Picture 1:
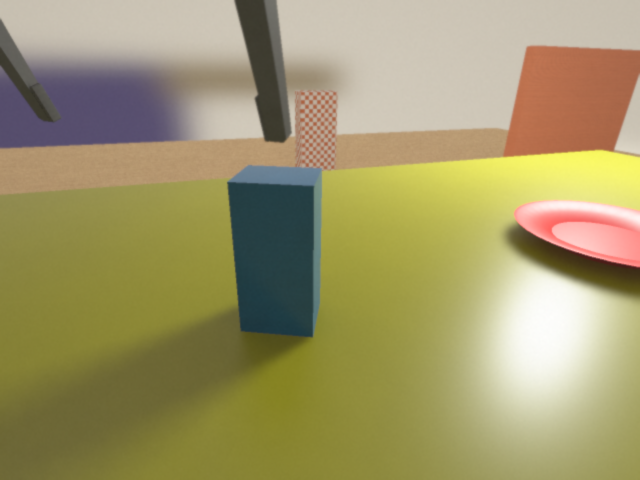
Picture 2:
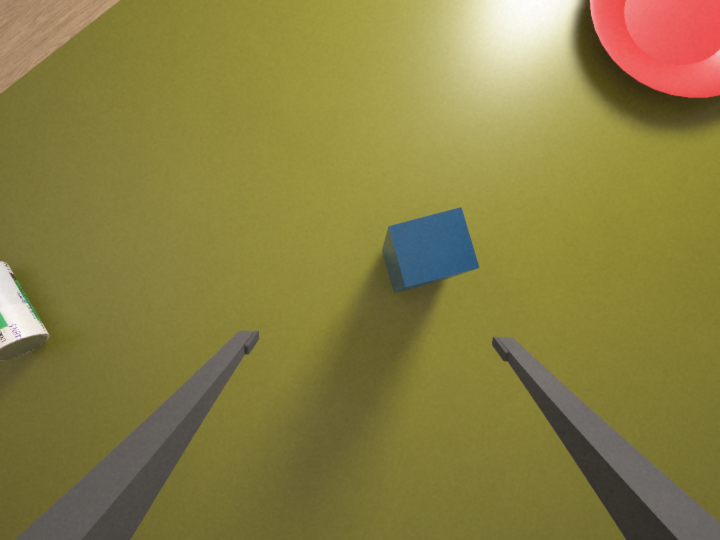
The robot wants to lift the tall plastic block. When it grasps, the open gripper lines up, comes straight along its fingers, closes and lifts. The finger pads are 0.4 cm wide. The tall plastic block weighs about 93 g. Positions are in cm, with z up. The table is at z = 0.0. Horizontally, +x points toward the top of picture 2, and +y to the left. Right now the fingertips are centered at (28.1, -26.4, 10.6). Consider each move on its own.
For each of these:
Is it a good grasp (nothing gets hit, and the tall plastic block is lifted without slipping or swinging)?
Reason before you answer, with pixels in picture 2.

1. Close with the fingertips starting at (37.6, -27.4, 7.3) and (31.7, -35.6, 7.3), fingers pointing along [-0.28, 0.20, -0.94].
Open fingertips: (391, 154) and (547, 263)
Their height above the table: 7.3 cm
Way in: clear.
Between the pads: nothing. They close 0.3 cm to the side of it.
Answer: No

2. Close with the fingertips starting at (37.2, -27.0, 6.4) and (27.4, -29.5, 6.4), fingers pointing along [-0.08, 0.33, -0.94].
Open fingertips: (383, 168) and (430, 342)
Their height above the table: 6.4 cm
Way in: clear.
The fingers overlap it by 2.0 cm from their tips.
Width at the pads: 3.2 cm
Once gripped, the pads press on it head-on.
Weight: about 93 g
Center of mass: (421, 257)
The pads can hold that.
Answer: Yes
